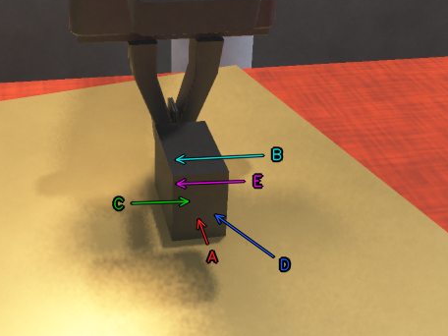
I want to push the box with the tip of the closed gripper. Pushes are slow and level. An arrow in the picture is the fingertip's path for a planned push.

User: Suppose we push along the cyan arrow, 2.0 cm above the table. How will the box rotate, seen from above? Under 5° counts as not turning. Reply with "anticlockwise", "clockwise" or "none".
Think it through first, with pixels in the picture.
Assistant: The push goes from (263, 155) to (176, 159).
In the picture, it goes mostly left.
The center of mass is at (189, 178).
The push's line passes above the center of mass.
Pushing left, above the center of mass, turns it counterclockwise.
Answer: anticlockwise
